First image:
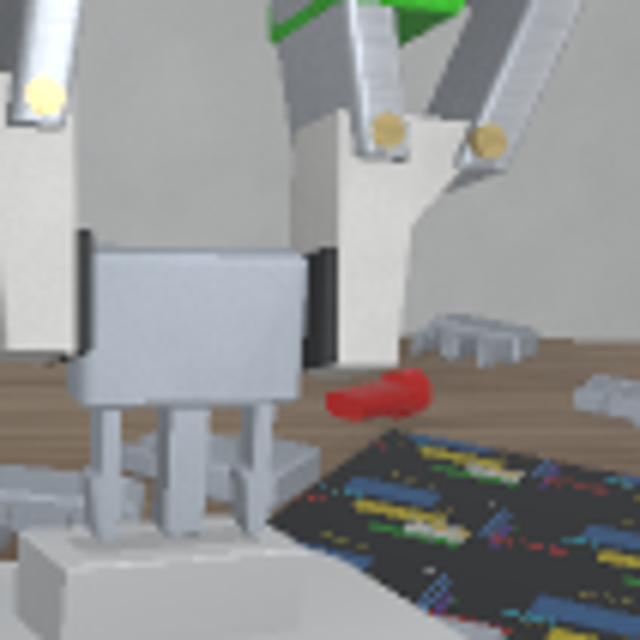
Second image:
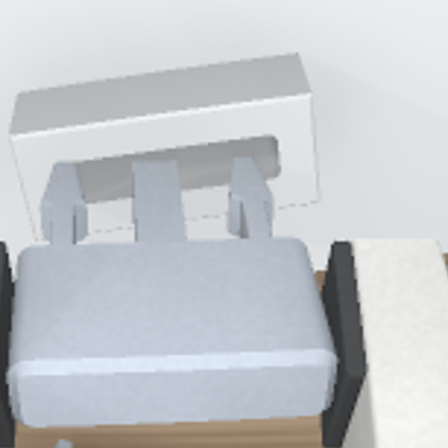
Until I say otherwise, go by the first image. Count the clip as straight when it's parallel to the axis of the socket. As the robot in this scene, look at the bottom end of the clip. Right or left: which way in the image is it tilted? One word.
right

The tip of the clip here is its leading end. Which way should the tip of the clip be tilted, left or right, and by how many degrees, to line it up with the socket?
Left, 2.4 degrees

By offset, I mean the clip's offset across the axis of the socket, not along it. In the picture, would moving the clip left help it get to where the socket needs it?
Yes

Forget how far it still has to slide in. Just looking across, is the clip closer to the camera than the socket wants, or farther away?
farther away
